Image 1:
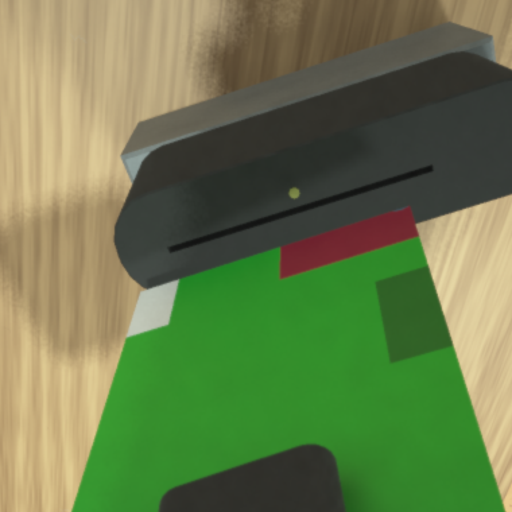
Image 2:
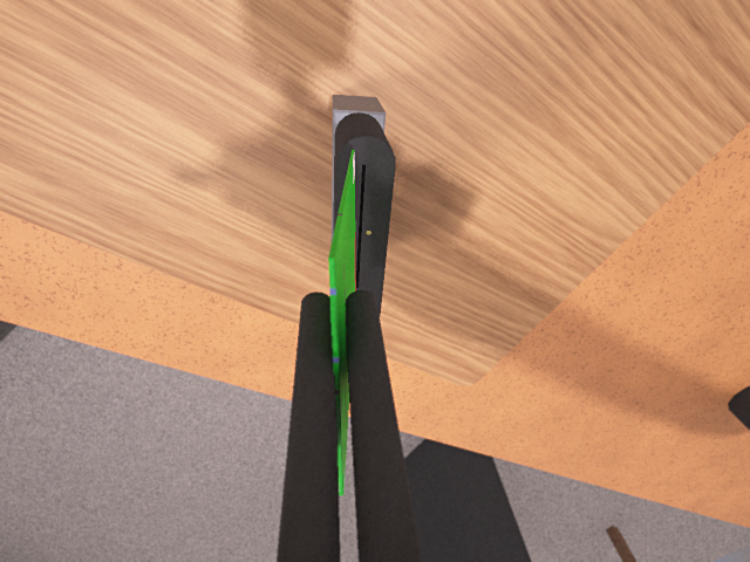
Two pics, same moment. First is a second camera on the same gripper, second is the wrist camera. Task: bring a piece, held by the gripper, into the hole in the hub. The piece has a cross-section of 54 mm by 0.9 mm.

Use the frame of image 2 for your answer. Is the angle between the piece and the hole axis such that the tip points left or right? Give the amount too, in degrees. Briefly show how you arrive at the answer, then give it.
Tip at (354, 225)
50 mm back along its center line: (347, 294)
If it were straight, that would be at (364, 310)
The difference has a component of 14.6 px left
At about 3.88 px/mm, that's 14.6 / 3.88 = 3.8 mm
Its tail end leans asin(3.8 / 50) = 4° that way, so its tip points right
Final answer: 4° right
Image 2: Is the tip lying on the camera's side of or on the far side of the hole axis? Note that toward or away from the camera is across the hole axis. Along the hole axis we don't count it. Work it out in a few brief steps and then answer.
Image 2: tip at (354, 225), hole at (360, 232)
Image 1: tip at (271, 251), hole at (299, 209)
Let g be the gap along the axis, d the offset away from image 2's camera, and s the offset to the right in image 2
s ≈ -1.9 mm
In image 2 it looks -2.6 mm out along the axis: 0.46 g + 0.89 d + 0.01 s = -2.6
In image 1 it looks -7.1 mm across the axis (right is positive): 0.98 d - 0.21 s = -7.1
Solving: g = 9.2 mm, d = -7.7 mm
Final answer: camera's side
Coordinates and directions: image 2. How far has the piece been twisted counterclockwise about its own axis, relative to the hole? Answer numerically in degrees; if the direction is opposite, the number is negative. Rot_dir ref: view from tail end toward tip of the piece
3
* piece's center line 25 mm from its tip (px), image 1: (268, 323)
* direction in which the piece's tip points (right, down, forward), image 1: [-0.04, -0.65, 0.76]
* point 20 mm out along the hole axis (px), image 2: (364, 257)
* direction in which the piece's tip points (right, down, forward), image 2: [-0.01, -0.48, 0.88]
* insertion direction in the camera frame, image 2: [-0.10, -0.56, 0.82]
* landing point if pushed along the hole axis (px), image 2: (352, 215)
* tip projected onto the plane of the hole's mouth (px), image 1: (269, 235)
